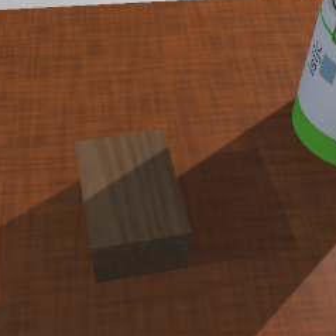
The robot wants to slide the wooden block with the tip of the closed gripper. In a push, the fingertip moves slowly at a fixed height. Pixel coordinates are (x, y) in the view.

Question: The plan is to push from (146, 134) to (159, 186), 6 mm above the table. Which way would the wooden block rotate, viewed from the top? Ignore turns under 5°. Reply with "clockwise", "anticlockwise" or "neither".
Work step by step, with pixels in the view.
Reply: In the view, it goes mostly down.
The center of mass is at (130, 203). Projected to the push's height, it's at (130, 214).
The push's line passes right of the center of mass.
Pushing down, right of the center of mass, turns it clockwise.
Answer: clockwise
